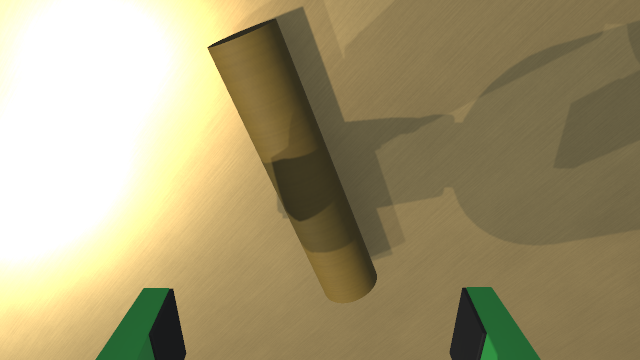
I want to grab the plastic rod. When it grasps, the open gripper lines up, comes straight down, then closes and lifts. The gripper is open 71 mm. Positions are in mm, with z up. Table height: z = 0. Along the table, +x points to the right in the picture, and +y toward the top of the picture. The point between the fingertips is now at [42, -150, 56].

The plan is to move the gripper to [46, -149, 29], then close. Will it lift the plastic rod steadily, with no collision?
No.

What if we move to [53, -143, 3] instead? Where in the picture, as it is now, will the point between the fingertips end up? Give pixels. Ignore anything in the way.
[348, 199]

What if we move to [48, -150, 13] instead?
[336, 229]
